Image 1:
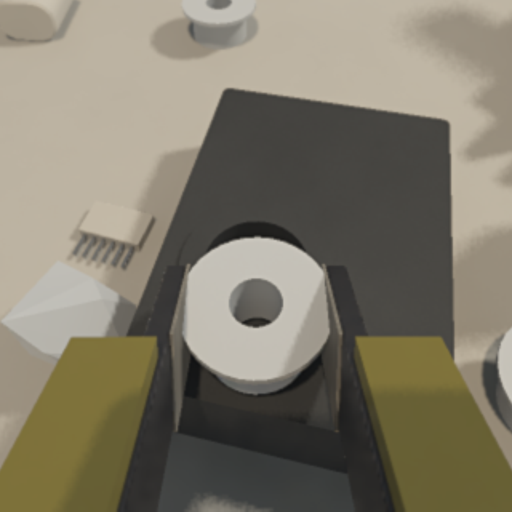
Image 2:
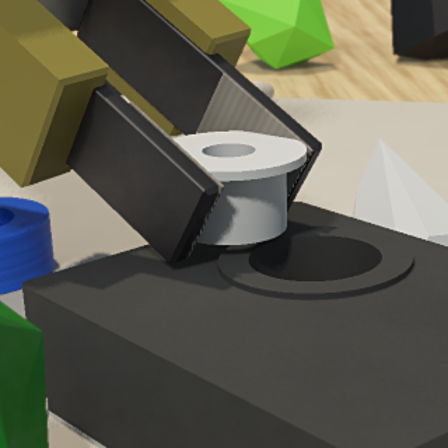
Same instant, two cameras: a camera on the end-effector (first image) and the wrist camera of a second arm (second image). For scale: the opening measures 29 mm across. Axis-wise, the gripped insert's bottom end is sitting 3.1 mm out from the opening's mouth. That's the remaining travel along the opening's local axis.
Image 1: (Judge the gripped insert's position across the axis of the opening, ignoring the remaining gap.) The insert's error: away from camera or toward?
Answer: Toward the camera.

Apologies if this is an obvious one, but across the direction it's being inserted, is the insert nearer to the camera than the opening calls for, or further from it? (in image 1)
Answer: nearer

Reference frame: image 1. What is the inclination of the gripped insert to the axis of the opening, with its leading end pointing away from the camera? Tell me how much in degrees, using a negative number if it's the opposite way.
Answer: -1.0
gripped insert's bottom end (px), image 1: x=257, y=340
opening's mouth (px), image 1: x=256, y=264
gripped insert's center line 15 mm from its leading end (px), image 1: x=256, y=308
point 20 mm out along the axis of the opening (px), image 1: x=256, y=220
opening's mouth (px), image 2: x=314, y=257
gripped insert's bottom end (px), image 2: x=230, y=226
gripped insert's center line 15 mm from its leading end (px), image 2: x=229, y=162
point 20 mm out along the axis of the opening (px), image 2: x=312, y=168
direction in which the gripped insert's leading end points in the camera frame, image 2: [0.03, 0.93, 0.37]
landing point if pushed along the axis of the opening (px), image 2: x=231, y=239
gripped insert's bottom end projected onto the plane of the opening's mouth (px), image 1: x=257, y=346

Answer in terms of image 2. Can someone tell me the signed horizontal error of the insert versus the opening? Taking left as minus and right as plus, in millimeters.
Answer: -18.4 mm

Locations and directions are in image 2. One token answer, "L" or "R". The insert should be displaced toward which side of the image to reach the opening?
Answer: R
